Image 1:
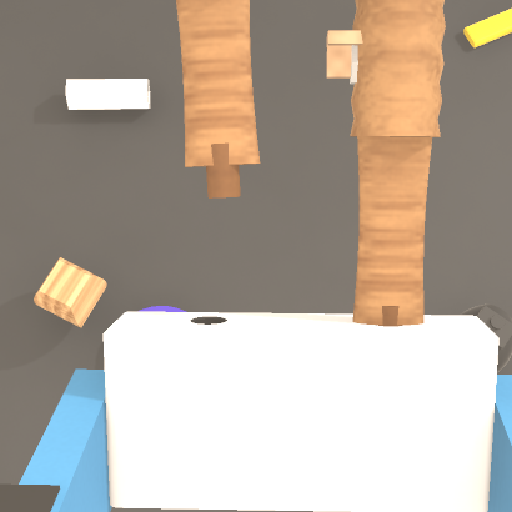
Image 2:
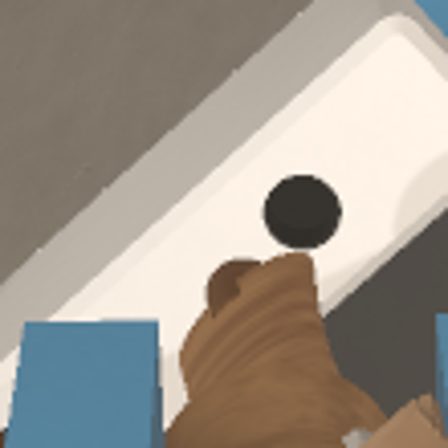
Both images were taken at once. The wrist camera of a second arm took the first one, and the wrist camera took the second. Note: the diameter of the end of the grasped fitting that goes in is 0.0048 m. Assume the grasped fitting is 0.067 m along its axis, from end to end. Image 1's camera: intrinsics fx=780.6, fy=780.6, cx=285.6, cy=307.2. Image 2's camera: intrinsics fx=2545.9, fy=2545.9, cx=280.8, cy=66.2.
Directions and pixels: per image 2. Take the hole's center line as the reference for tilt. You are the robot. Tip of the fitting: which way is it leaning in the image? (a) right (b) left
b
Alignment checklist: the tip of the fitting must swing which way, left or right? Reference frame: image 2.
right
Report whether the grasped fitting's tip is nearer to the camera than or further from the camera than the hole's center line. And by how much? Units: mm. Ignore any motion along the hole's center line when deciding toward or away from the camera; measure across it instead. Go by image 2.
0 mm
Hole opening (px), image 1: (208, 320)
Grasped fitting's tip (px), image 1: (224, 197)
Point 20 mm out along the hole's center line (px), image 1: (207, 190)
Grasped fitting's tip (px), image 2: (242, 292)
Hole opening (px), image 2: (302, 212)
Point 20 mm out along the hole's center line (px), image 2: (305, 298)
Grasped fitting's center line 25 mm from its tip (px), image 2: (268, 429)
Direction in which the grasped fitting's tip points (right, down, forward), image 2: [-0.07, -0.22, 0.97]
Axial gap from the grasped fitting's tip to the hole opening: 19 mm
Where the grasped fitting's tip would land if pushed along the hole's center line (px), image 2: (245, 210)
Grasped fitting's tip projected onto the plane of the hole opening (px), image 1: (225, 324)
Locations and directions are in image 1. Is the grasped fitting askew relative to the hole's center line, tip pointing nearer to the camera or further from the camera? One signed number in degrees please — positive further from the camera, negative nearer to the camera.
-3
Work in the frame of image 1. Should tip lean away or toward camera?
away
